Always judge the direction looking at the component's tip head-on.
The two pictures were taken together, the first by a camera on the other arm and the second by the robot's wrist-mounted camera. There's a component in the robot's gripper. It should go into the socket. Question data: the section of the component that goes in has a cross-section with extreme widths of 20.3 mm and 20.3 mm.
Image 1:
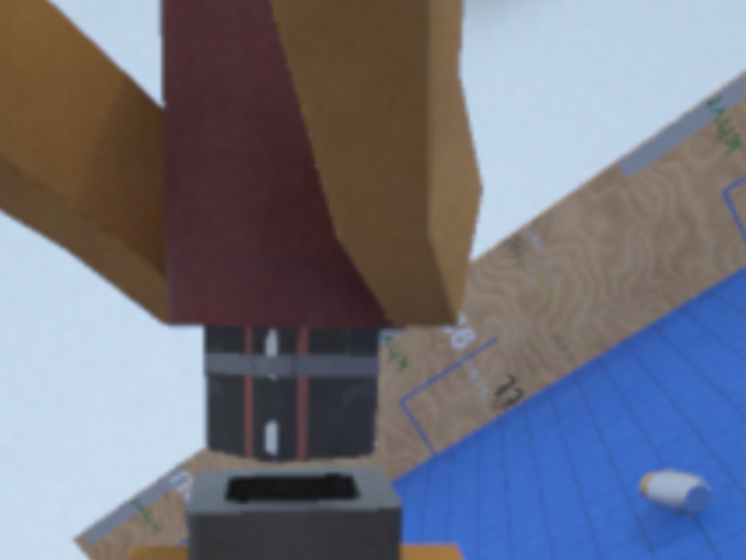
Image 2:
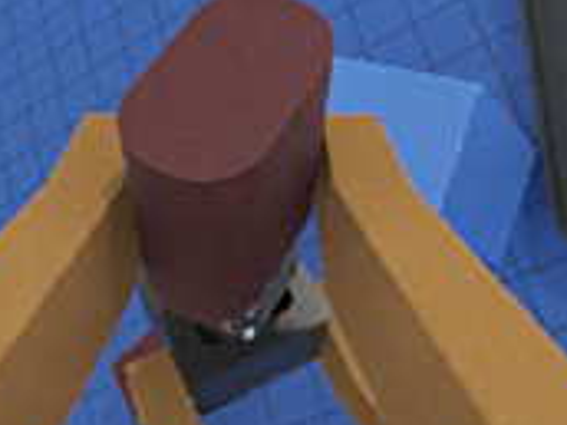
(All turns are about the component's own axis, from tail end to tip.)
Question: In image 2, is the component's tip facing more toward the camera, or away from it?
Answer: Away
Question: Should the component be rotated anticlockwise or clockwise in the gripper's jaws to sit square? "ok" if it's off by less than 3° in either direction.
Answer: Clockwise
